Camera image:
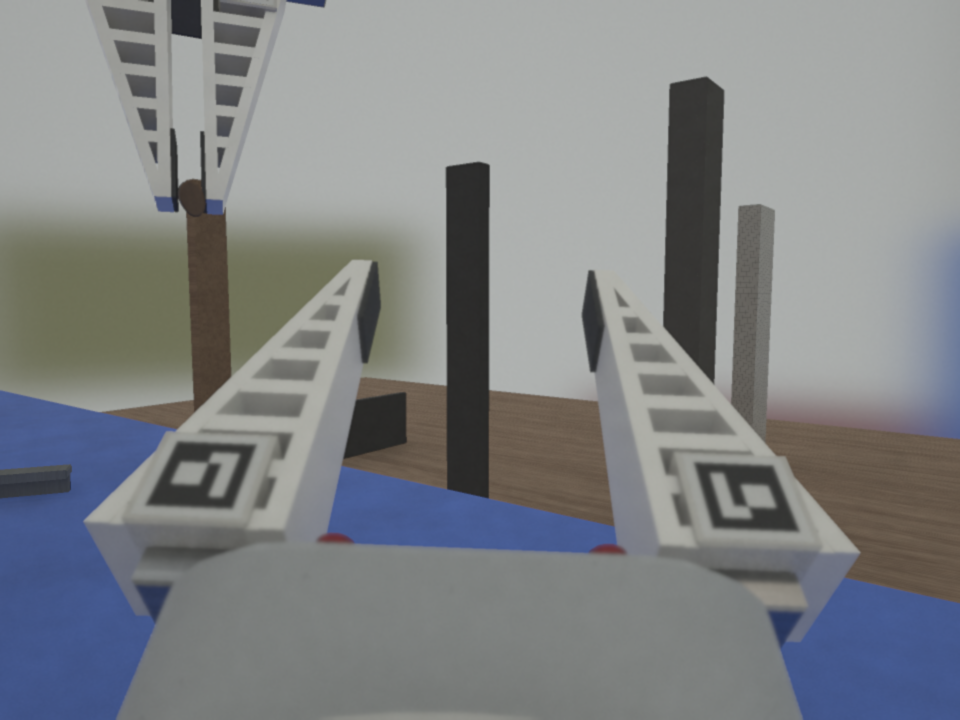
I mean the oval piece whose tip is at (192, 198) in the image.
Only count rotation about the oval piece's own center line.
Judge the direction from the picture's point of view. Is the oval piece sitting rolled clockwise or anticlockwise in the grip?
anticlockwise
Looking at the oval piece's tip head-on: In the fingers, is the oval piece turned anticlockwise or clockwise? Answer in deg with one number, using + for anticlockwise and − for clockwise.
11
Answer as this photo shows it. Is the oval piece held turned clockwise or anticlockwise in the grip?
anticlockwise
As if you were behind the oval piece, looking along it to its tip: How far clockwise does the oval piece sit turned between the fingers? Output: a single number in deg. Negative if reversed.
11
